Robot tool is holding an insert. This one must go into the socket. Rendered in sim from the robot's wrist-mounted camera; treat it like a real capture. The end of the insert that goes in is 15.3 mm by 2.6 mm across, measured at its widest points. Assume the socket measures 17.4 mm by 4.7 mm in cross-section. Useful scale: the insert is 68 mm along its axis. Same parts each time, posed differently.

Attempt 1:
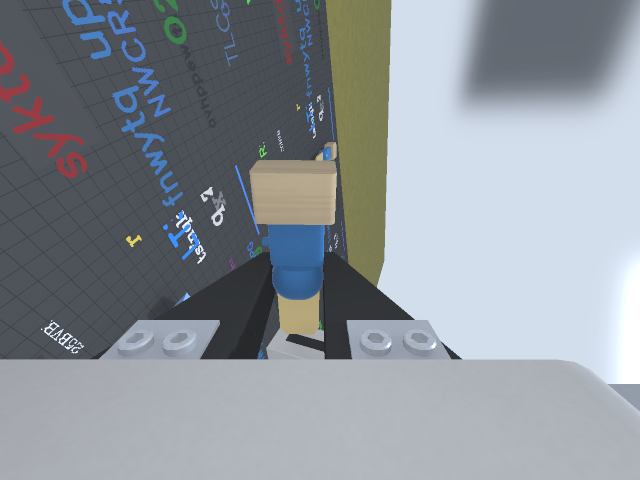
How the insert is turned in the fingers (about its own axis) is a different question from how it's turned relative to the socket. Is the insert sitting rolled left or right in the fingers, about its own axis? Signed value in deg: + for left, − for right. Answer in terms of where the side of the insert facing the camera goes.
0
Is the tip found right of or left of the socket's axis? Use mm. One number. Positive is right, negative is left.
-2.3
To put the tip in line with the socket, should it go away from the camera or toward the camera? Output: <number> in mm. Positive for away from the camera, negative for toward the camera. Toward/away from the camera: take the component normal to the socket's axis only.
-1.4
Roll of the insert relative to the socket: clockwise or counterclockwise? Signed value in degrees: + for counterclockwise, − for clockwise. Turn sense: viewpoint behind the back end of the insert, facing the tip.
+21
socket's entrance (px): [306, 341]
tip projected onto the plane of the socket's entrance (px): [300, 339]
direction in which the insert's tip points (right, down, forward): [-0.01, 0.87, 0.49]

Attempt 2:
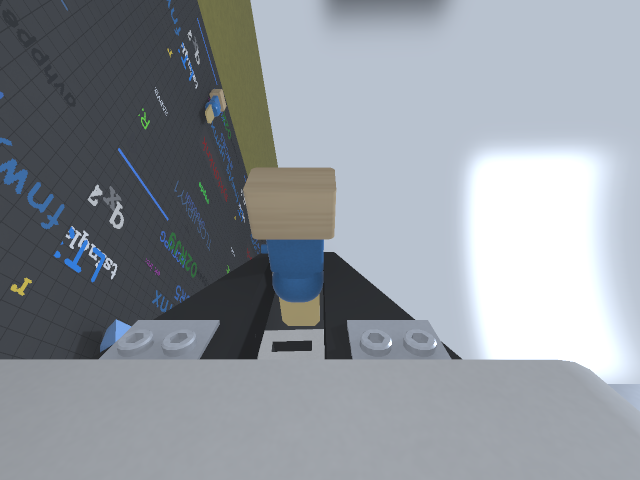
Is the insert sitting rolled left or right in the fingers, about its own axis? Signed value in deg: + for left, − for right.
0
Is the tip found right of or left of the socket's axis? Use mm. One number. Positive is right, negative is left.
+5.4
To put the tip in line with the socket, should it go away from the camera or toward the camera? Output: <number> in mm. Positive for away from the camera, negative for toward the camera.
-3.3
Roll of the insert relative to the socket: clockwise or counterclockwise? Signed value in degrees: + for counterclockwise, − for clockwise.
-1
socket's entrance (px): [291, 346]
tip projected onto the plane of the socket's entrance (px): [303, 337]
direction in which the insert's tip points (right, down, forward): [0.00, 0.77, 0.64]

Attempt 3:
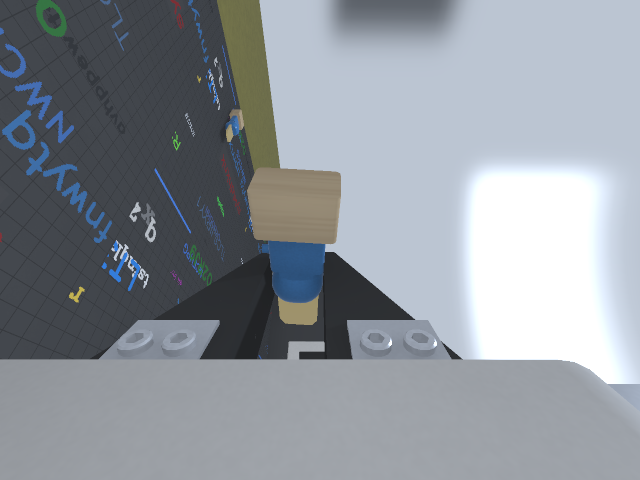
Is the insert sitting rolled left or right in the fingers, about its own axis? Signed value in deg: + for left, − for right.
+3
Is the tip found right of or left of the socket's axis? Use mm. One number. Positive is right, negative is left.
-7.6
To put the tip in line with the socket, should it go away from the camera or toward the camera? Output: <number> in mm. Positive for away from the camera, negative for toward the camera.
+0.2
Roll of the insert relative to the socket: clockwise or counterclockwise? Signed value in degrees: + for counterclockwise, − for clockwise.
-3
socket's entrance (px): [316, 356]
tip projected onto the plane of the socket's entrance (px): [301, 357]
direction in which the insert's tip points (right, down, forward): [-0.04, 0.75, 0.66]

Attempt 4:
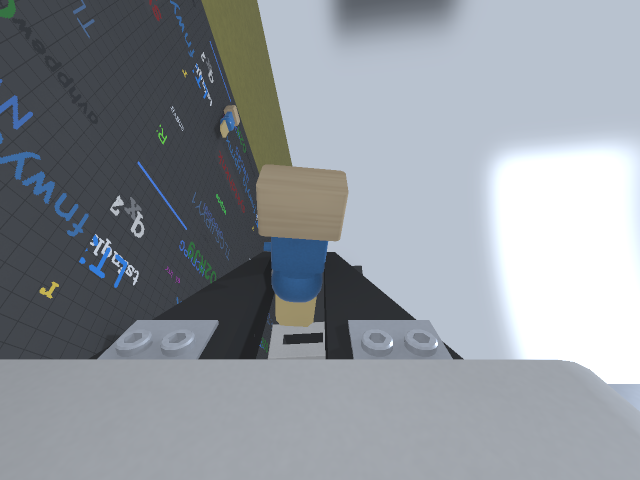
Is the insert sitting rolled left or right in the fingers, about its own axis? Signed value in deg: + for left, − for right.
0
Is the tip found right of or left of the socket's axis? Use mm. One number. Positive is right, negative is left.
-2.0
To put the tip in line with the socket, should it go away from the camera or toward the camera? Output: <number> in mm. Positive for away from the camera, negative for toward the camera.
-2.9
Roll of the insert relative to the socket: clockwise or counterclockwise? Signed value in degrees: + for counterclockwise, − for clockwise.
0
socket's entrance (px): [303, 338]
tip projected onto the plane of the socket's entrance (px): [297, 334]
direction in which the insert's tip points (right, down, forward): [-0.09, 0.77, 0.63]
